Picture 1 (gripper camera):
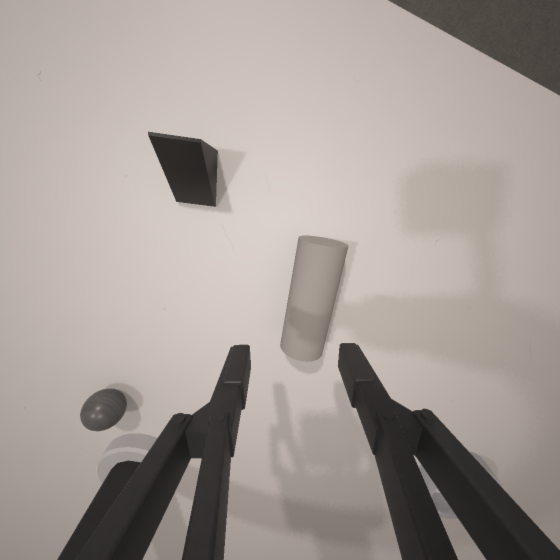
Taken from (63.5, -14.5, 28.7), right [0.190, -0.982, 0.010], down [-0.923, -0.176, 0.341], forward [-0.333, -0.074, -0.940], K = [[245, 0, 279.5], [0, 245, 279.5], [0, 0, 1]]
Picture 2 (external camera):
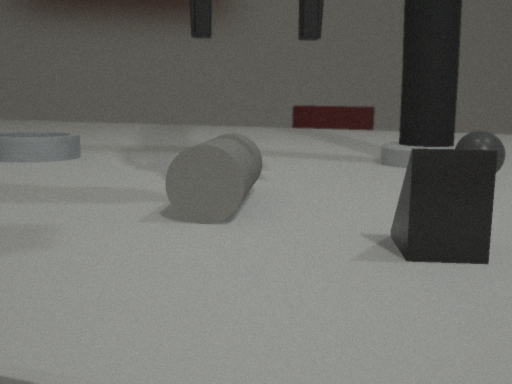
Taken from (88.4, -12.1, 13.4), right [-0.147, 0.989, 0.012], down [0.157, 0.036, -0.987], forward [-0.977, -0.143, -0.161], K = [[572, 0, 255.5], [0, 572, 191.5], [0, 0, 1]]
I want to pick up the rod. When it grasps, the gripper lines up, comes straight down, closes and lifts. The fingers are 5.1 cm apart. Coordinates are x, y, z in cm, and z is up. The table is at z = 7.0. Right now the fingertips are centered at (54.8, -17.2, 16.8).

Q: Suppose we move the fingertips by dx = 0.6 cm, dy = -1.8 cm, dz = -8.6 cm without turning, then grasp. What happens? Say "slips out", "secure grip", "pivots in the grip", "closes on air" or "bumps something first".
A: secure grip

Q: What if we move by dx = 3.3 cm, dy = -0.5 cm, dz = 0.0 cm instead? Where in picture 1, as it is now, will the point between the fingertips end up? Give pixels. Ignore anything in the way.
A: (316, 307)

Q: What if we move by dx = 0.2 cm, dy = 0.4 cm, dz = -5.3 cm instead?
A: (285, 309)

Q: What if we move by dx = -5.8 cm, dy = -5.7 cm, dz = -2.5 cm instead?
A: (348, 408)

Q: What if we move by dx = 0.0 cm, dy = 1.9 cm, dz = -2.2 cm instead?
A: (264, 330)
